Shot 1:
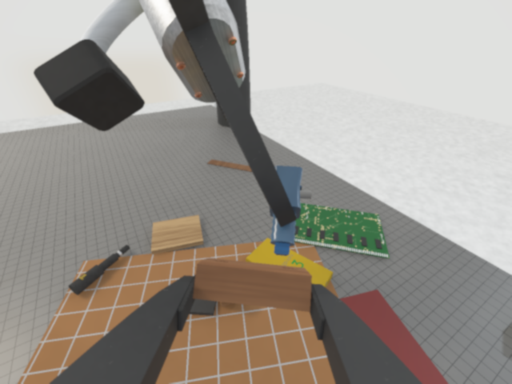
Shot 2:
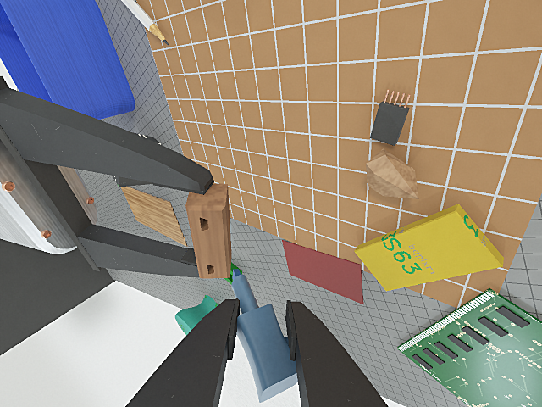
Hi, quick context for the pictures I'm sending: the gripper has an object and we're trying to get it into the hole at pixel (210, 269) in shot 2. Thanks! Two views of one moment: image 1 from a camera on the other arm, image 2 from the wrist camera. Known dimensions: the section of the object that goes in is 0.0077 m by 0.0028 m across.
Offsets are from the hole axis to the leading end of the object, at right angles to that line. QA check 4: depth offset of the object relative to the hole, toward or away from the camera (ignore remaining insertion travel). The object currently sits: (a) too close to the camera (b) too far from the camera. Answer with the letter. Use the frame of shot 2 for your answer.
a
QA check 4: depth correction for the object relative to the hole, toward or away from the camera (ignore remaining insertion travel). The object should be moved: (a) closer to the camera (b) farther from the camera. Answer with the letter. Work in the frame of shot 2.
b
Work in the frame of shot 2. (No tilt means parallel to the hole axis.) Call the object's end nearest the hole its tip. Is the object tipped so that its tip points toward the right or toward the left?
Its tip points toward the left.
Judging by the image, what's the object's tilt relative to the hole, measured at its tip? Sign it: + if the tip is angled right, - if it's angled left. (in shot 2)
-21°
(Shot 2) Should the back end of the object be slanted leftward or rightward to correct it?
It should be slanted leftward.
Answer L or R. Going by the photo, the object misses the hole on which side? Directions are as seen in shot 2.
R
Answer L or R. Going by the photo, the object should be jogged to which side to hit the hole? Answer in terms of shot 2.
L
